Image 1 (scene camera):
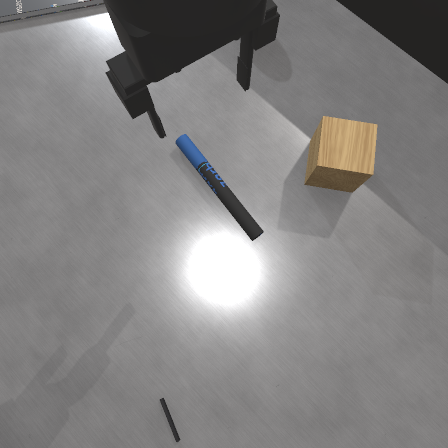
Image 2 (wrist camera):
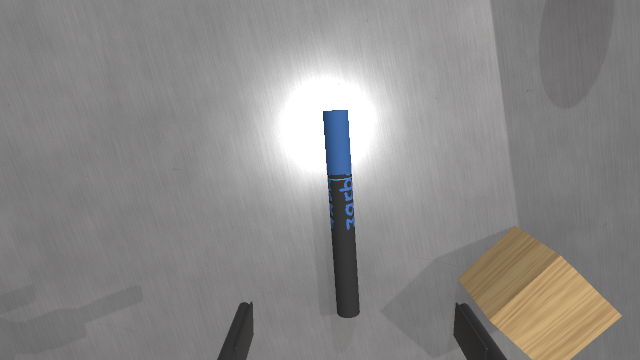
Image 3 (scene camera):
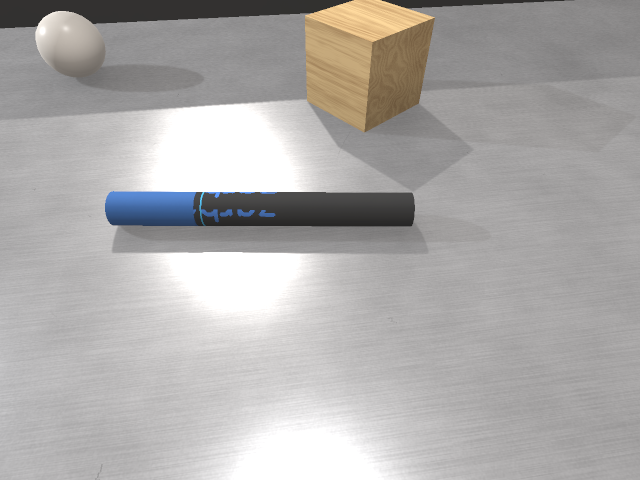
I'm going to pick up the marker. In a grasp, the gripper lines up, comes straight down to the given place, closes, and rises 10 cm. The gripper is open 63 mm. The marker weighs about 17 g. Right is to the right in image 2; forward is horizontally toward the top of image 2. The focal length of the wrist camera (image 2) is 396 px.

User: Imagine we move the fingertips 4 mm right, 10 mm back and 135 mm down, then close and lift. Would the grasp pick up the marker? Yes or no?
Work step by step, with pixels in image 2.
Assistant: Open fingertips: [295, 219] and [392, 219]
Their height above the table: 14 mm
Way in: clear.
The fingers overlap it by 2 mm from their tips.
They meet a corner or a slope.
That's too steep for friction to hold.
Answer: No

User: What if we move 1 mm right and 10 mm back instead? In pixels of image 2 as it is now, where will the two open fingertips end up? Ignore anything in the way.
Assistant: [258, 347] and [456, 348]

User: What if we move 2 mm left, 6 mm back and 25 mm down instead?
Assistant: [260, 297] and [427, 297]

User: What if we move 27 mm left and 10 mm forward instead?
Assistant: [164, 289] and [367, 290]
